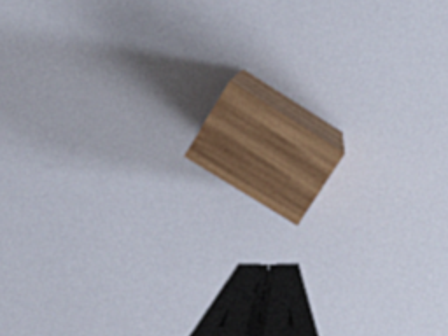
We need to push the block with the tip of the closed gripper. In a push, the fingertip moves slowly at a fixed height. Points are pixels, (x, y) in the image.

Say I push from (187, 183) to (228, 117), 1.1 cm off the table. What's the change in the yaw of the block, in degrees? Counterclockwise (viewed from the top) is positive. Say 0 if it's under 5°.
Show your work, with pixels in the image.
In the image, it goes mostly up.
The center of mass is at (268, 143). Projected to the push's height, it's at (270, 138).
The push's line passes left of the center of mass.
Pushing up, left of the center of mass, turns it clockwise.
Answer: -36
